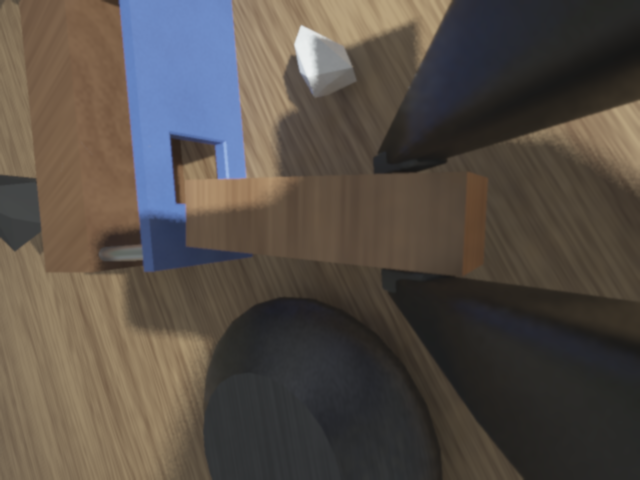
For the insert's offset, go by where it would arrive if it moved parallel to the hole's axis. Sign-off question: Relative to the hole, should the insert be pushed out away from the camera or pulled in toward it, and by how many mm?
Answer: Out away from the camera, 8.3 mm

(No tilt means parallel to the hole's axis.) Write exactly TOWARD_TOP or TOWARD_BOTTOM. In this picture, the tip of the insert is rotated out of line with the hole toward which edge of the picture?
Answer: TOWARD_TOP

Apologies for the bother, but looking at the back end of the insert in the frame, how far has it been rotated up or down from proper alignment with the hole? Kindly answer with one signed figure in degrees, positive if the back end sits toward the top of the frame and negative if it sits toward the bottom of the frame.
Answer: -7°

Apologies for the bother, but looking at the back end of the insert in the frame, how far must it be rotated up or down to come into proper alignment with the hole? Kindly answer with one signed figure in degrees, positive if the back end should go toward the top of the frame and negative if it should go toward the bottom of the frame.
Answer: +7°

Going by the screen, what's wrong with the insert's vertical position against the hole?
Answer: It's low
